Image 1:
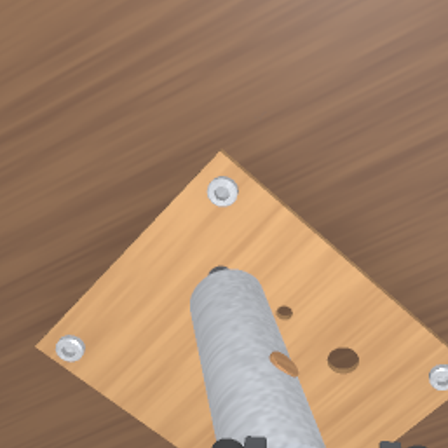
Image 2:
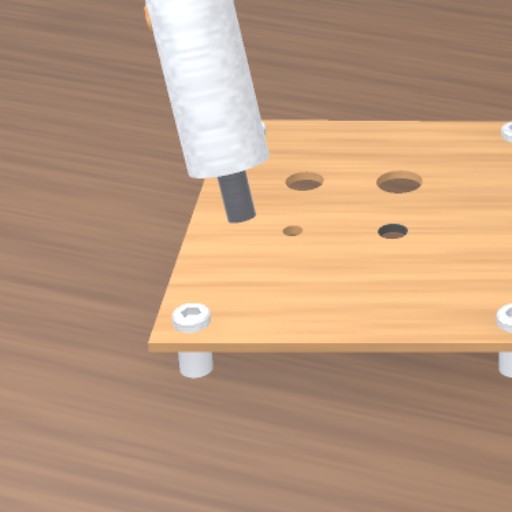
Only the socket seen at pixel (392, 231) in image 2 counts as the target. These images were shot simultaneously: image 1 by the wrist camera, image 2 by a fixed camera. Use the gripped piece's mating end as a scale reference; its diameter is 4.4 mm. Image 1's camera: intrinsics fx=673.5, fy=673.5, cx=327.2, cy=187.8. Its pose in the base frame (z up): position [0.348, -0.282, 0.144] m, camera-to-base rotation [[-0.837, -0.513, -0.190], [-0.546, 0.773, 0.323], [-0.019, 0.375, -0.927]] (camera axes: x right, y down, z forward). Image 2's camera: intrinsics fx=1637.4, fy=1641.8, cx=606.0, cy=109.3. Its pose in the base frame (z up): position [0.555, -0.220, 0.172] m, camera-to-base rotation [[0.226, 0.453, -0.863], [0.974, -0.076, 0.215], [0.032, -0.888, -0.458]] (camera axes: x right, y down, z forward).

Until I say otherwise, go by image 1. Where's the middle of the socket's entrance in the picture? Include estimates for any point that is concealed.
(231, 361)

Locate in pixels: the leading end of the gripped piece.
(219, 276)

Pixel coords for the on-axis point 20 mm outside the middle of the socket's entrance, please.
(214, 428)

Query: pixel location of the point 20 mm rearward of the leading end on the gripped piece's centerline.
(239, 341)

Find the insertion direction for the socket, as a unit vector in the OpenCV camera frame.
[0.02, -0.37, 0.93]

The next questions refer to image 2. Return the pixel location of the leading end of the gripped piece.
(242, 218)

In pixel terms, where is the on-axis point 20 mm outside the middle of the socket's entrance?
(389, 125)

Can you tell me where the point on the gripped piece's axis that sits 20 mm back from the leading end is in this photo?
(211, 93)

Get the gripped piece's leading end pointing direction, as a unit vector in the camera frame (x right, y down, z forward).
[0.17, 0.96, 0.24]

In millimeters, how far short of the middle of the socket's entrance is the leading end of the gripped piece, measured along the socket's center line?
13 mm

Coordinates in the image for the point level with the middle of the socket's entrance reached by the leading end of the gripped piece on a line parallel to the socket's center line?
(248, 291)

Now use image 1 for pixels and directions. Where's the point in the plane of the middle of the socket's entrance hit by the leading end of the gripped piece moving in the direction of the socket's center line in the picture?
(231, 242)

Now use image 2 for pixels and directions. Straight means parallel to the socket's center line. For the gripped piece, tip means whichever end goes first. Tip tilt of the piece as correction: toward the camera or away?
As correction, the tip should be tilted 15.4° away from the camera.

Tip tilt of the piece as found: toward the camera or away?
As found, the tip is tilted 15.4° toward the camera.

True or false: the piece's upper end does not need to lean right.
false

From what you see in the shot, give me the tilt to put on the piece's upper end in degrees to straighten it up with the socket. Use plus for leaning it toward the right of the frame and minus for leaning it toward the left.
9.3°

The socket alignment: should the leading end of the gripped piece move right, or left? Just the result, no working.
right

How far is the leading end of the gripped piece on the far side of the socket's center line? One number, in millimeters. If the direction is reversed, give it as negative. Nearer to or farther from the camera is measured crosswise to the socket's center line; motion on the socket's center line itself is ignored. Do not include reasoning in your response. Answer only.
-15

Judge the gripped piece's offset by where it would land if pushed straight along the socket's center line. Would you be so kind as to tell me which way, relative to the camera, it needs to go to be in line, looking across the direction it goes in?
Away from the camera
